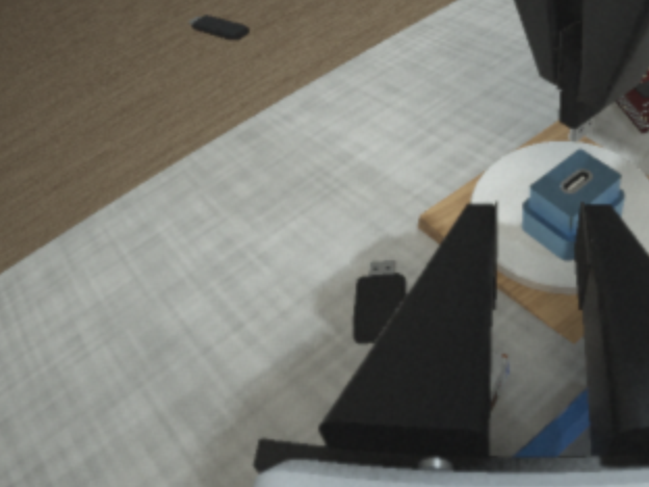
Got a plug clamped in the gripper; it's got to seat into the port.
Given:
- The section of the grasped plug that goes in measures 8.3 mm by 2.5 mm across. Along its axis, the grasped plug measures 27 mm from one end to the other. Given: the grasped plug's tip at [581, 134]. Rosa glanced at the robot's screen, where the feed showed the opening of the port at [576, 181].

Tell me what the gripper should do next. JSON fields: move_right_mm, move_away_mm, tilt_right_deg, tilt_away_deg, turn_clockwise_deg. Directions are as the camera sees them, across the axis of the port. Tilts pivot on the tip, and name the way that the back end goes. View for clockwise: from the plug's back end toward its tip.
{"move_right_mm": 0.0, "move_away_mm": 0.0, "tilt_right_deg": 0, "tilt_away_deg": 0, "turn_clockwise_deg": 0}

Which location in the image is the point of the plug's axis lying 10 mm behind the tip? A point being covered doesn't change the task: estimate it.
[583, 104]

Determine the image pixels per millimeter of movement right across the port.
3.6

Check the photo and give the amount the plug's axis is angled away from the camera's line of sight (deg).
48°

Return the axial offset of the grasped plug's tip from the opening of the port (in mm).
18 mm

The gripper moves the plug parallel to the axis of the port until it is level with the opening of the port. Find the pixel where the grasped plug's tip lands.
[576, 181]

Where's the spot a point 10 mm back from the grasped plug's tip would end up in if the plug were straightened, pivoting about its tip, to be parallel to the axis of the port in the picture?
[583, 104]
